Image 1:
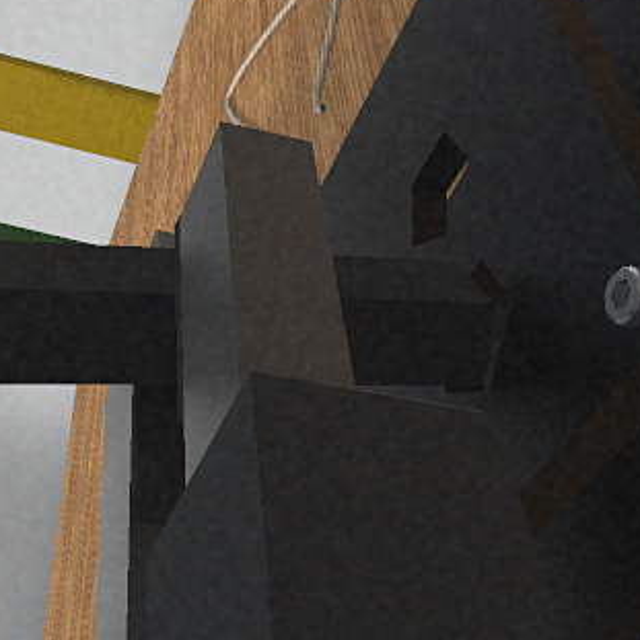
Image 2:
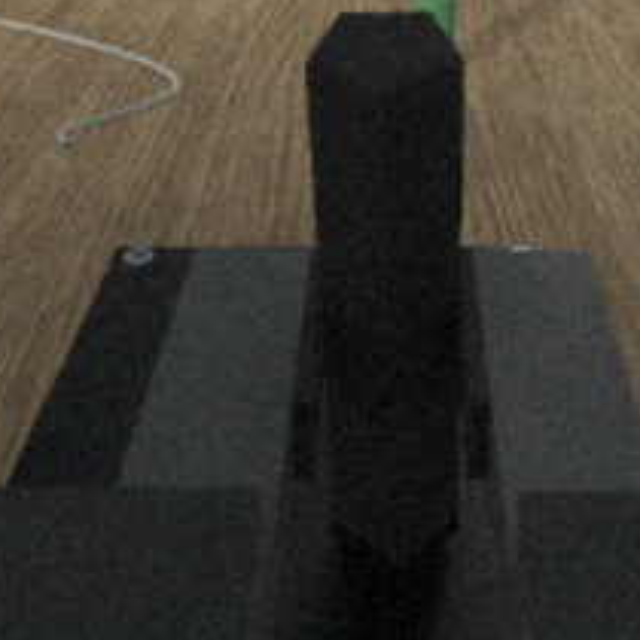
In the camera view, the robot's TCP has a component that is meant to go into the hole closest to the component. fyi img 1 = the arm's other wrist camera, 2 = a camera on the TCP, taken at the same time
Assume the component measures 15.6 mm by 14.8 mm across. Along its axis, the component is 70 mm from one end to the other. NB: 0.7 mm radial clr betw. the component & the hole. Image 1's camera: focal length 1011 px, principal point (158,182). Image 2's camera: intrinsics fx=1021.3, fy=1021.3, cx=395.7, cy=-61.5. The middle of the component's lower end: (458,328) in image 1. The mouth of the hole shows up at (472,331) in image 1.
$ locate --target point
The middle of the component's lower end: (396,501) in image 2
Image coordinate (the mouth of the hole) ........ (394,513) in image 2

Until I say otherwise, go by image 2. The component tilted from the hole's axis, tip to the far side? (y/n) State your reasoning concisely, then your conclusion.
Tip at (396,501)
50 mm back along its center line: (388,200)
If it were straight, that would be at (399,142)
The difference has a component of 46.2 px to the near side
At about 3.97 px/mm, that's 46.2 / 3.97 = 11.6 mm
Its back end leans asin(11.6 / 50) = 13° that way, so its tip points to the far side
Answer: Yes
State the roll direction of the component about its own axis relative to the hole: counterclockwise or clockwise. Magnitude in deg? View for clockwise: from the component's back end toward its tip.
1° clockwise
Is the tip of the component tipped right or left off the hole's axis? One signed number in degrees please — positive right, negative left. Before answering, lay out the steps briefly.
Tip at (396,501)
50 mm back along its center line: (388,200)
If it were straight, that would be at (399,142)
The difference has a component of 9.8 px left
At about 8.86 px/mm, that's 9.8 / 8.86 = 1.1 mm
Its back end leans asin(1.1 / 50) = 1° that way, so its tip points right
Answer: +1
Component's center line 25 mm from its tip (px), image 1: (266,324)
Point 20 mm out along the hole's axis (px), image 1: (316,294)
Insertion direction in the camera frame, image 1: [0.96, 0.24, 0.14]
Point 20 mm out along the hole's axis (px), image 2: (396,378)
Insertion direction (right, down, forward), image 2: [-0.01, 0.97, 0.23]
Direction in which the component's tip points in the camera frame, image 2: [0.02, 0.89, 0.45]
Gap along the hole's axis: 2.0 mm
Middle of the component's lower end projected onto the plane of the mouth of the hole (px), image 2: (396,514)
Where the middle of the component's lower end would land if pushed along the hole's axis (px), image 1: (473,332)
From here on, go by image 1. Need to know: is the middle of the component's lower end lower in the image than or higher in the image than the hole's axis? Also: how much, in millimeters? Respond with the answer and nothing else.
0.0 mm
